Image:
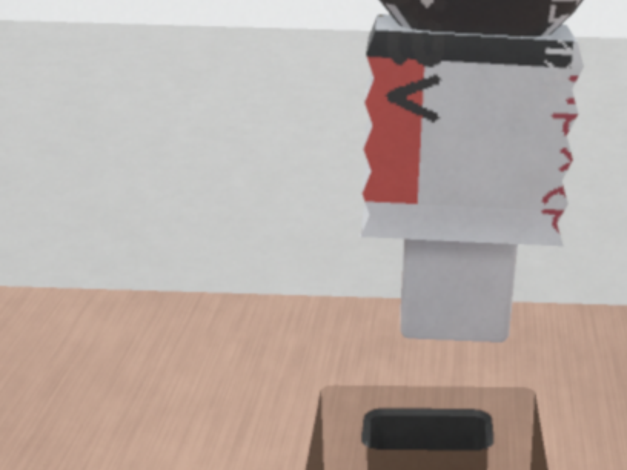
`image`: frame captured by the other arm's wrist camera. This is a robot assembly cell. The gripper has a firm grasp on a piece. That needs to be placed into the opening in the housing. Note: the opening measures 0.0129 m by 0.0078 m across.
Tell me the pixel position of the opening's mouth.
(427, 428)
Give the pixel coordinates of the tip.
(453, 328)
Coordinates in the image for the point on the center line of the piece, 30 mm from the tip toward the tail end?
(473, 39)
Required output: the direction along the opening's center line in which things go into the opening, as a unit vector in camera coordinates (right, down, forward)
[-0.02, 0.90, 0.44]
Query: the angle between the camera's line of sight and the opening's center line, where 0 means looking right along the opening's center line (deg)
60.0°
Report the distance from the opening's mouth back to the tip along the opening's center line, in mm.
10.8 mm
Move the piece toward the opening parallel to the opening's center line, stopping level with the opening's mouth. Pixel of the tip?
(451, 417)
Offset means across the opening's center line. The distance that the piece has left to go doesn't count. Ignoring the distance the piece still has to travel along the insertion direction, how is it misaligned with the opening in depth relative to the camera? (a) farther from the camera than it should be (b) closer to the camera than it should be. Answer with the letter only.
a
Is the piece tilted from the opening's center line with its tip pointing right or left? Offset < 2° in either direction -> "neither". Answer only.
Left
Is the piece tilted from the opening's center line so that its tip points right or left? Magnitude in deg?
Left, 2.4°
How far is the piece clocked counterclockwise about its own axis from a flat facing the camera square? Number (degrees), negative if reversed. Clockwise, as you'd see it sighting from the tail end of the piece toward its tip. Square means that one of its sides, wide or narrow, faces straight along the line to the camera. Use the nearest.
3.7
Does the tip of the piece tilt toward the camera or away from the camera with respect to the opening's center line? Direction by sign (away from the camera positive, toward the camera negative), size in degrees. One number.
0.6
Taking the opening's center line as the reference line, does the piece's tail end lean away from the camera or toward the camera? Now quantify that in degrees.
Toward, 0.6°
